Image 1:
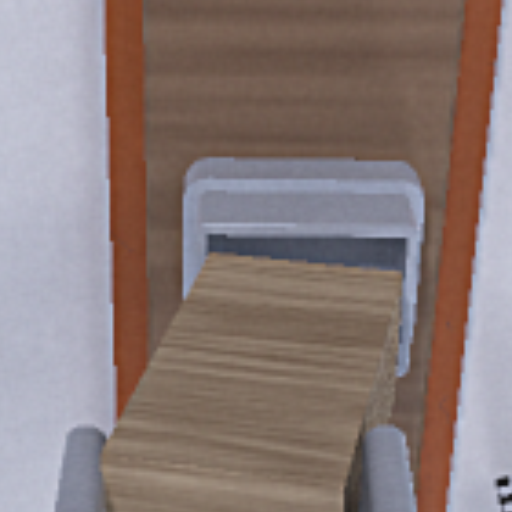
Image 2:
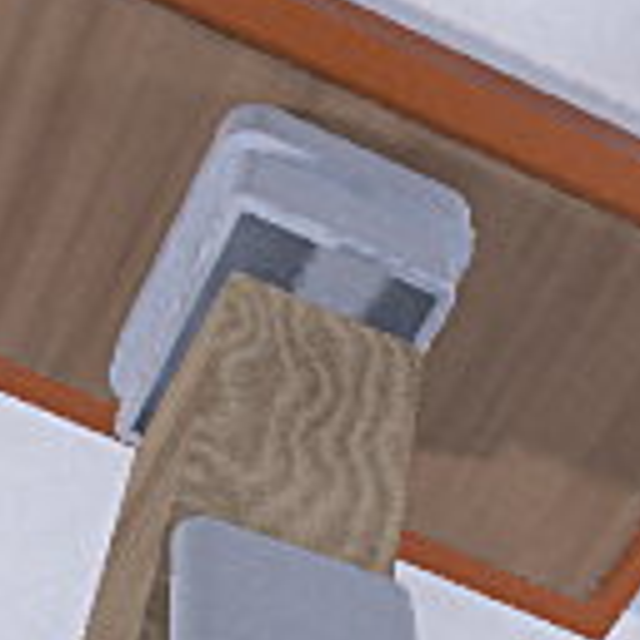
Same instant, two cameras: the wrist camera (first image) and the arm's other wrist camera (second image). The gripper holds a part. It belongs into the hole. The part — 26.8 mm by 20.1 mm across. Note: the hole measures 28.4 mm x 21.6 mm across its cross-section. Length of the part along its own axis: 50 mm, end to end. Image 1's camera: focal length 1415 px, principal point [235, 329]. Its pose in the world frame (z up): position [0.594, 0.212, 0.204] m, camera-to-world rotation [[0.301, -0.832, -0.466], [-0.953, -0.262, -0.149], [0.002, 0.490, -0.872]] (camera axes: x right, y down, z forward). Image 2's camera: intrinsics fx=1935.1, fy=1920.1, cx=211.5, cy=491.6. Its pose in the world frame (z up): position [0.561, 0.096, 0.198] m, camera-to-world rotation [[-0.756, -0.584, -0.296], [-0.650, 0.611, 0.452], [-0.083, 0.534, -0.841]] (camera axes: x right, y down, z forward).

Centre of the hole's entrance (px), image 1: [304, 303]
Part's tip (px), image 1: [303, 325]
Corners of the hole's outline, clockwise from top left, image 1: [206, 234], [408, 237], [397, 369], [205, 366]
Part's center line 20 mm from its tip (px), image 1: [275, 400]
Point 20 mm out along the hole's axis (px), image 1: [311, 375]
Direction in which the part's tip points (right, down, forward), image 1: [0.22, -0.48, 0.85]
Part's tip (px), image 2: [274, 400]
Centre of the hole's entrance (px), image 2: [280, 366]
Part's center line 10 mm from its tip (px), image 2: [260, 468]
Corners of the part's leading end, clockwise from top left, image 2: [232, 268], [424, 348], [312, 518], [136, 448]
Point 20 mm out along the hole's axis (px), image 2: [269, 467]
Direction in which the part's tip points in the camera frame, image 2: [0.16, -0.69, 0.70]
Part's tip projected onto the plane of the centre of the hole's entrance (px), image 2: [278, 369]
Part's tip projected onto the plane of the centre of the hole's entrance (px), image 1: [301, 303]
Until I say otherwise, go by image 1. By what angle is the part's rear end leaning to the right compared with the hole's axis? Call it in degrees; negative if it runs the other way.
-12.9
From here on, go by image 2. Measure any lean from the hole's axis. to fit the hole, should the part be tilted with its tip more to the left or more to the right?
left
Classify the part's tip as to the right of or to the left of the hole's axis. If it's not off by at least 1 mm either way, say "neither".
neither
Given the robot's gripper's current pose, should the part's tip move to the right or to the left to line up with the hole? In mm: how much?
0.2 mm right
